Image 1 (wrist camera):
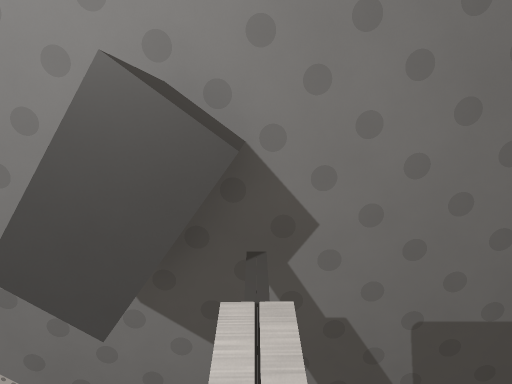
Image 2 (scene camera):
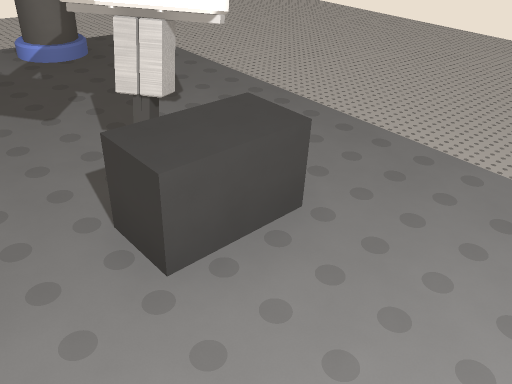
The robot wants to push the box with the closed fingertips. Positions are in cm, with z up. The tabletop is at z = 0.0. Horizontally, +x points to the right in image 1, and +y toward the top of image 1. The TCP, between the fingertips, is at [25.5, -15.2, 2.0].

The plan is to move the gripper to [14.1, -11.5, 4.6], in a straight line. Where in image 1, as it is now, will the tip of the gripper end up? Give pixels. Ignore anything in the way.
[36, 223]

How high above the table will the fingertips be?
4.6 cm

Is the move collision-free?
No

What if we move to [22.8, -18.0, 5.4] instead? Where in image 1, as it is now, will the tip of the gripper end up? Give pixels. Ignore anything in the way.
[207, 340]

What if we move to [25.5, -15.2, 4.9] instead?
[256, 289]

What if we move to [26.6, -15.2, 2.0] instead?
[274, 262]

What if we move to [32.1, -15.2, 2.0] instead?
[358, 262]
